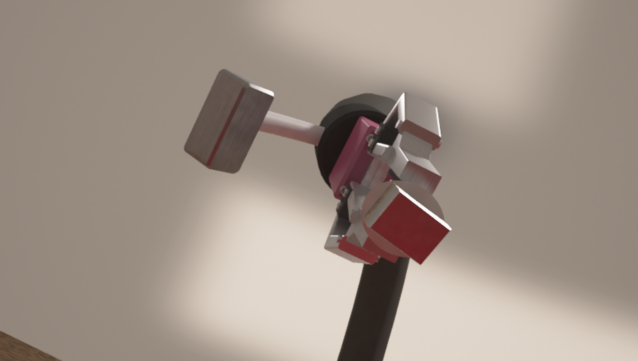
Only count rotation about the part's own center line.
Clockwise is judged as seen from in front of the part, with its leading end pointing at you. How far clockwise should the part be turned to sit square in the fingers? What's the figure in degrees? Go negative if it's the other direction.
-11.6

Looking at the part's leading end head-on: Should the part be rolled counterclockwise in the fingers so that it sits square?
Yes
